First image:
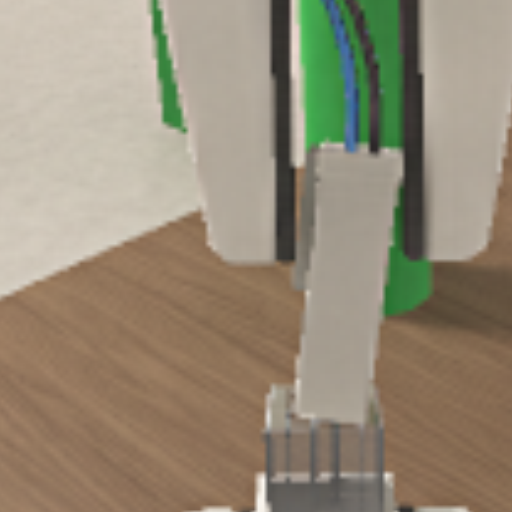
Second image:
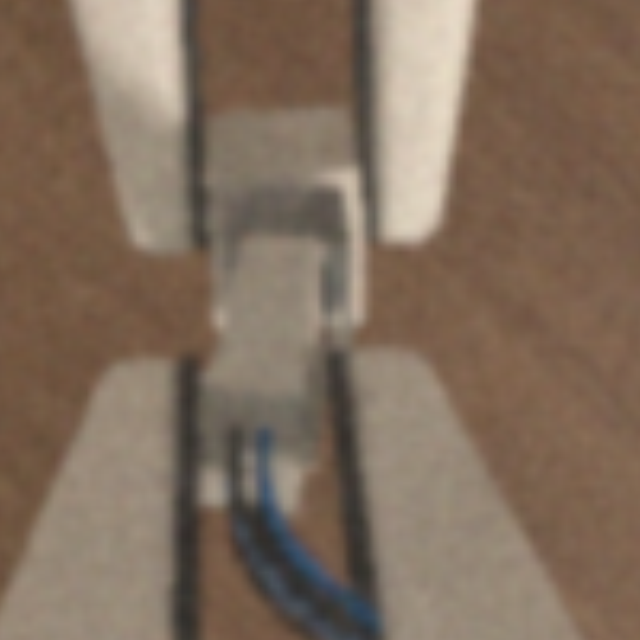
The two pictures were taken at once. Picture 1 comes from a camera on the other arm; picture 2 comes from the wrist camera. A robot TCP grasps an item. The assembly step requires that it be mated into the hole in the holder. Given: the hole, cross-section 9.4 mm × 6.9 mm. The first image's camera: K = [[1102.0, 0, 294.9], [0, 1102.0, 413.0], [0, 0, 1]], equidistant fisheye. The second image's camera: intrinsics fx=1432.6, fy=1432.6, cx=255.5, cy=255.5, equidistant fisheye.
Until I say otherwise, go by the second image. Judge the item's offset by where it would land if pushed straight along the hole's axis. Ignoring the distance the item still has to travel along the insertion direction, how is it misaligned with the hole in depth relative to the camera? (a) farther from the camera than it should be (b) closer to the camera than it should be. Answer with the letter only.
b
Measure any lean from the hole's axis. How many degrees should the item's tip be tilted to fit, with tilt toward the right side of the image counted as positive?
-8°
